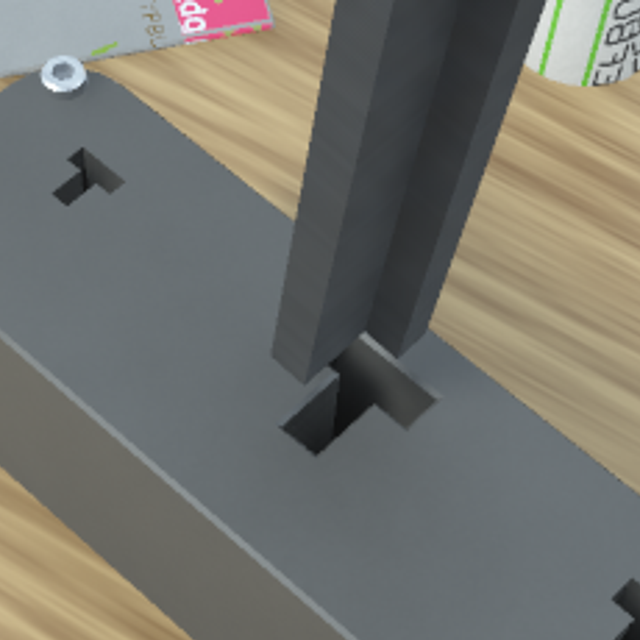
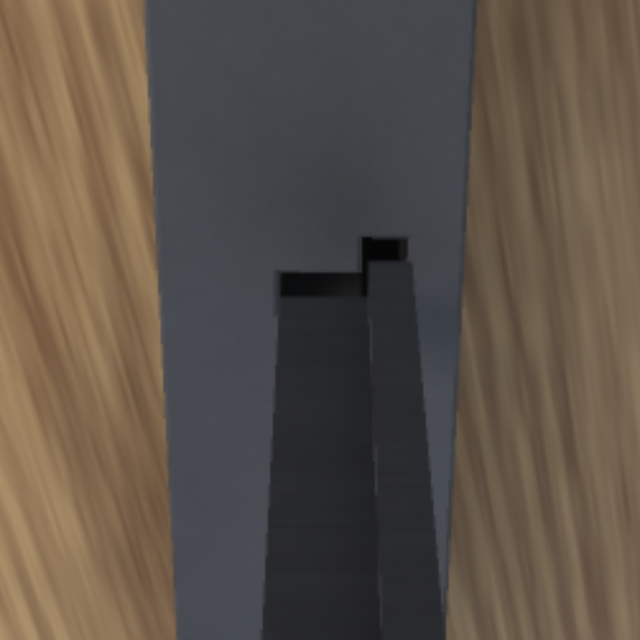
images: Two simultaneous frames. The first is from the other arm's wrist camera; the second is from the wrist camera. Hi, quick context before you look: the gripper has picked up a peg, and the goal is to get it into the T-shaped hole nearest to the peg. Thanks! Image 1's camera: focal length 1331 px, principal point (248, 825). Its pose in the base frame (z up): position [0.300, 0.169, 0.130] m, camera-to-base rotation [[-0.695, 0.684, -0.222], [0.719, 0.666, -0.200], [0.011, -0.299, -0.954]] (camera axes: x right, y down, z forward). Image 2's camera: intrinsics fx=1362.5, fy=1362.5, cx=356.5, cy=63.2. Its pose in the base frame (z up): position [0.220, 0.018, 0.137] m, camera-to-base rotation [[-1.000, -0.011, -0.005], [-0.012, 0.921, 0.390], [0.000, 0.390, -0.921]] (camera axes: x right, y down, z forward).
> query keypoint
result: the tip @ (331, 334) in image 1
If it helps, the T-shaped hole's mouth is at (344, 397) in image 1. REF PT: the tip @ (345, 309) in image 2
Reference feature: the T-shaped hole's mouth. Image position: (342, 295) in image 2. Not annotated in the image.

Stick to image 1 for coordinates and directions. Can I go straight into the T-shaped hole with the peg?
Not yet. Tilt the peg's tail end 5° to the left and 2° away from the viewer, pivoting on its tip. Shift the peg 2.4 mm to the right and 2.3 mm toward the viewer. Then slide it straight in.
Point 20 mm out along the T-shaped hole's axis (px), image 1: (359, 284)
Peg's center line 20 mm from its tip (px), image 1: (361, 215)
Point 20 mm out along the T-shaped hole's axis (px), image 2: (340, 393)
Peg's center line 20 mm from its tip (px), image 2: (347, 430)
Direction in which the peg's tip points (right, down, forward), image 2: [-0.02, -0.48, 0.88]
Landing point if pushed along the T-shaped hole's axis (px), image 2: (345, 272)
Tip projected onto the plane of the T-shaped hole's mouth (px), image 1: (326, 379)
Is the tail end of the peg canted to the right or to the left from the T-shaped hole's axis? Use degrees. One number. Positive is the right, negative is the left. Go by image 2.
1
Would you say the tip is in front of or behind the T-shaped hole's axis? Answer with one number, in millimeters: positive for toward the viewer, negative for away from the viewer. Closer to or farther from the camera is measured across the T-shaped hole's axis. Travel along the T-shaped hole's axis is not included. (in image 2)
3.3
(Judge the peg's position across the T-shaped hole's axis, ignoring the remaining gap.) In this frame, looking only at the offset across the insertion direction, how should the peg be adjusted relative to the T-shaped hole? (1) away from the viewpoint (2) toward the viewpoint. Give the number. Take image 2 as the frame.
1
